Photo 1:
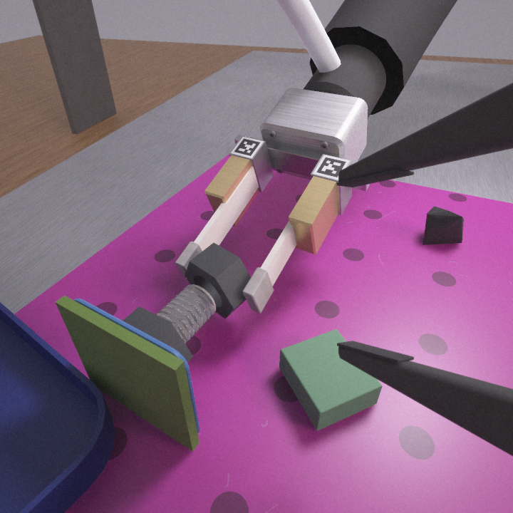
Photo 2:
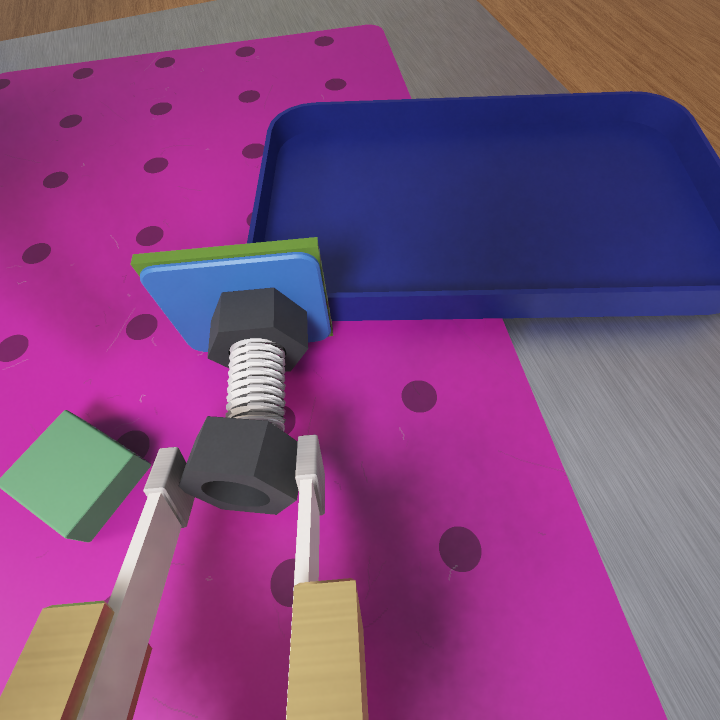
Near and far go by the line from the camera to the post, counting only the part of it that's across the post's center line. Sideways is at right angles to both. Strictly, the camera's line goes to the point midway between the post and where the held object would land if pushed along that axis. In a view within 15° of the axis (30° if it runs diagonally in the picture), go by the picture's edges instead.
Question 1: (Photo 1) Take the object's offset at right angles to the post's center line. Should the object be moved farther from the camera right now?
Yes
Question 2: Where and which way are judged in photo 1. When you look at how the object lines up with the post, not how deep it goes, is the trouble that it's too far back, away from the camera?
No
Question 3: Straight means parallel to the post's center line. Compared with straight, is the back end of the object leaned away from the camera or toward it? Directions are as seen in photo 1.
Toward the camera
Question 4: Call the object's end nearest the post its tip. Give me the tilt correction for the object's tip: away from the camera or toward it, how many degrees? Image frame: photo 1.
Toward the camera, 13°
